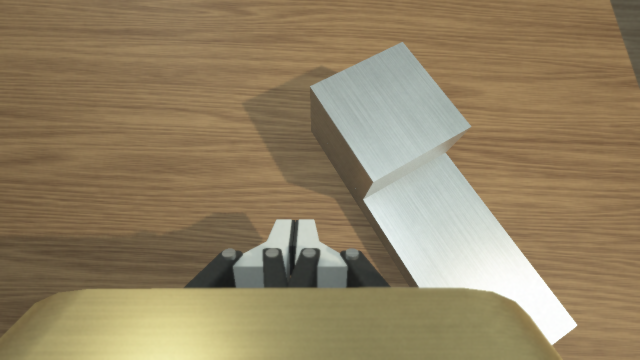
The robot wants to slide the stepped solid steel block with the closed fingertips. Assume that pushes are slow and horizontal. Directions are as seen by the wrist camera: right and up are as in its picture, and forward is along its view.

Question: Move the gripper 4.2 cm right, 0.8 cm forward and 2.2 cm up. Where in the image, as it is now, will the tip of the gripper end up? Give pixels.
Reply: (387, 185)

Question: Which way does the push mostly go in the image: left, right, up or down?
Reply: right

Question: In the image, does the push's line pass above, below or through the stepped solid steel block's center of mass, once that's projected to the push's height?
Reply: Through it

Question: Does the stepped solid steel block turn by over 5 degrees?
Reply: No

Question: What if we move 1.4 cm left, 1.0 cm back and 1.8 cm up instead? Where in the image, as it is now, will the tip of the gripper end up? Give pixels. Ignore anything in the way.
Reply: (259, 194)
